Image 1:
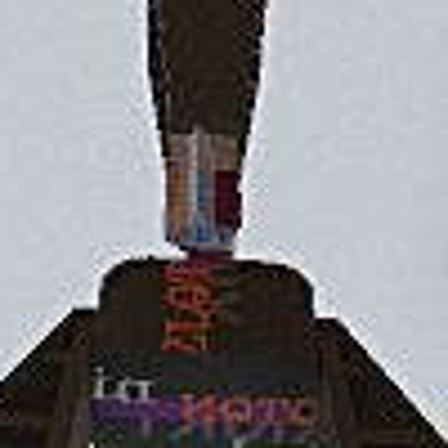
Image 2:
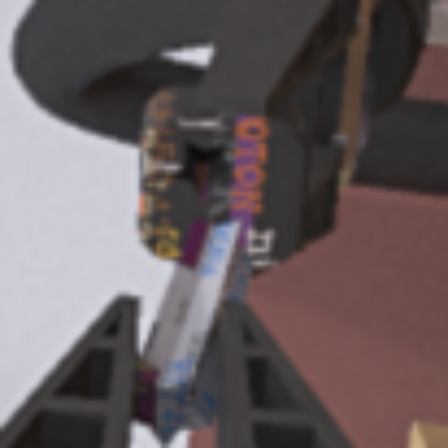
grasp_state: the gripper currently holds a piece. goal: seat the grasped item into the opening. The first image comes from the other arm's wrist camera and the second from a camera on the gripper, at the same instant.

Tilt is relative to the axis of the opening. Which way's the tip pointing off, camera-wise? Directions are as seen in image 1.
Toward the camera.
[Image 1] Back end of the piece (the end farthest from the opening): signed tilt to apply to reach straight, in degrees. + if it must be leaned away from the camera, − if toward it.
-9.4°
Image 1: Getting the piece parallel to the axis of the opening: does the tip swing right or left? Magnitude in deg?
left, 0.8°
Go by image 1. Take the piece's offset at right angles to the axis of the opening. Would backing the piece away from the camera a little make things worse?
No
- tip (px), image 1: (205, 243)
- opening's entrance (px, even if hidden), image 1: (239, 349)
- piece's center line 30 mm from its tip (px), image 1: (205, 156)
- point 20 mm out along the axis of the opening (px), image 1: (239, 261)
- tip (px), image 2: (217, 246)
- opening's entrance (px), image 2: (205, 168)
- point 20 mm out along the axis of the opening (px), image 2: (206, 212)
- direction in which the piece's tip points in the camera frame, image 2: [0.28, -0.51, 0.81]
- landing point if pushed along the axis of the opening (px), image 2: (215, 197)
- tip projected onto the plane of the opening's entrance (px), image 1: (202, 337)
